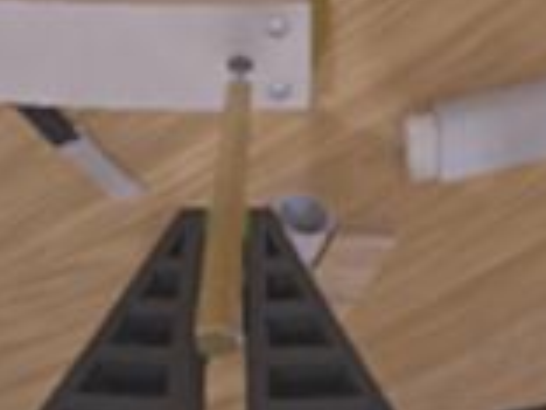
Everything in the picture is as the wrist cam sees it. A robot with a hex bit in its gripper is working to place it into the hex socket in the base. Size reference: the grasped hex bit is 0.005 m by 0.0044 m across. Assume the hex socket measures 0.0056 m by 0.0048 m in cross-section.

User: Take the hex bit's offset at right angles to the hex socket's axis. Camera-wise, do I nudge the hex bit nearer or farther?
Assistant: nearer
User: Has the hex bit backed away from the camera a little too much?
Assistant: Yes
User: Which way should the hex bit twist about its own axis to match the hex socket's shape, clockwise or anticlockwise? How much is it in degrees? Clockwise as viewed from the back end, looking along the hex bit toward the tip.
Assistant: Can't tell exactly from this view: probably between 24° clockwise and 18° anticlockwise. A closer look or another angle would help.
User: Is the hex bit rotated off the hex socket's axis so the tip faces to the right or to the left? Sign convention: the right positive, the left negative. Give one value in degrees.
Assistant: 1
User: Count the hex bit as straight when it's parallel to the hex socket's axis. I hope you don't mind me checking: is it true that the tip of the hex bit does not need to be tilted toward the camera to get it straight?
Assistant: No
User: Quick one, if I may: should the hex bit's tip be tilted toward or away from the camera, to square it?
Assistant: Toward
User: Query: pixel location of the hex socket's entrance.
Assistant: [240, 65]
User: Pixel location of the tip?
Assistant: [239, 87]
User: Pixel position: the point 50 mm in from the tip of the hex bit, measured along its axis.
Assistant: [226, 236]
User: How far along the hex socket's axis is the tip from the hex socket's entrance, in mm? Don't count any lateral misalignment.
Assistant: 3.6 mm
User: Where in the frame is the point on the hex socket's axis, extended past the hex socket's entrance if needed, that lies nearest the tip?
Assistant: [239, 78]
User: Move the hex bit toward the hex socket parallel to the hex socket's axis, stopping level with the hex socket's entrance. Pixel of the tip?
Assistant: [240, 74]
